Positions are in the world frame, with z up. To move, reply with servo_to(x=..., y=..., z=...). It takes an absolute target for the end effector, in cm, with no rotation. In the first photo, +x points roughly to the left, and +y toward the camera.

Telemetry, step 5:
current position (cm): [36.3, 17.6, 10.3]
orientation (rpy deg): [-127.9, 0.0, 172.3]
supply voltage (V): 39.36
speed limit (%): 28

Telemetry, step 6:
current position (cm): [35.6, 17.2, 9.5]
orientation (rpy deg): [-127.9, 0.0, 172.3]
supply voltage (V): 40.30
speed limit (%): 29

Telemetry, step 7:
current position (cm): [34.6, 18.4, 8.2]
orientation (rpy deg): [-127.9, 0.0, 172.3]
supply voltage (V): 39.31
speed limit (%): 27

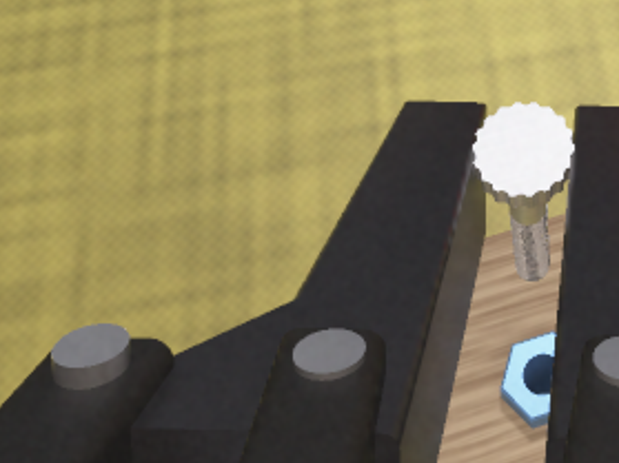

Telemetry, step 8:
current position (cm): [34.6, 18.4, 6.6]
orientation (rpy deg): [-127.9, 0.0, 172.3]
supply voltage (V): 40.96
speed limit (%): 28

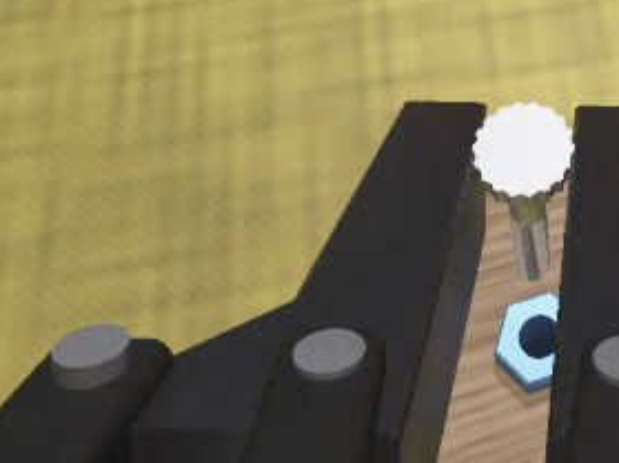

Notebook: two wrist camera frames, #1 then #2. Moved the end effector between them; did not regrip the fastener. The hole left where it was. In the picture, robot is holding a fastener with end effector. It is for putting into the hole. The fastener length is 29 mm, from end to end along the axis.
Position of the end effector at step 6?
[35.6, 17.2, 9.5]
